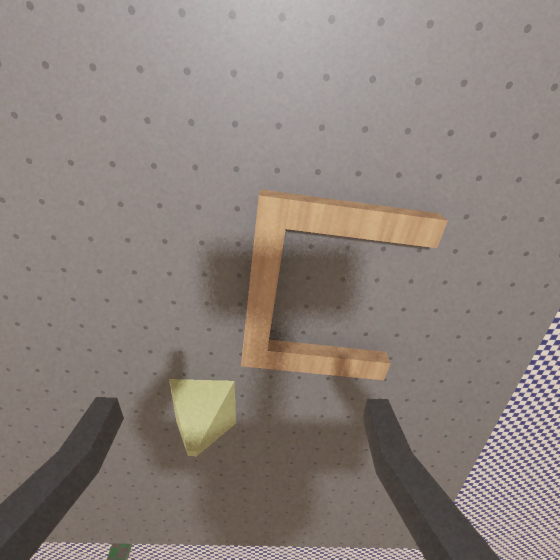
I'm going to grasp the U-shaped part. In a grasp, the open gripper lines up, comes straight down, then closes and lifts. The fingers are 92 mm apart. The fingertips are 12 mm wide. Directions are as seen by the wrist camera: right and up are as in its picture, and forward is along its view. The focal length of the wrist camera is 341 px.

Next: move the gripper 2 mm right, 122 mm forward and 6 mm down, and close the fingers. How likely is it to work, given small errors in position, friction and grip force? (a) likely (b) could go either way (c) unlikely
c

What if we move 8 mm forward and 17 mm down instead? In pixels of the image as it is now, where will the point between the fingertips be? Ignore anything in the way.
(245, 443)

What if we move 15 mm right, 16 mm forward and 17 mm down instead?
(282, 434)

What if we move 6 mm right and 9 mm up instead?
(258, 385)

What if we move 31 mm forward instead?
(250, 384)
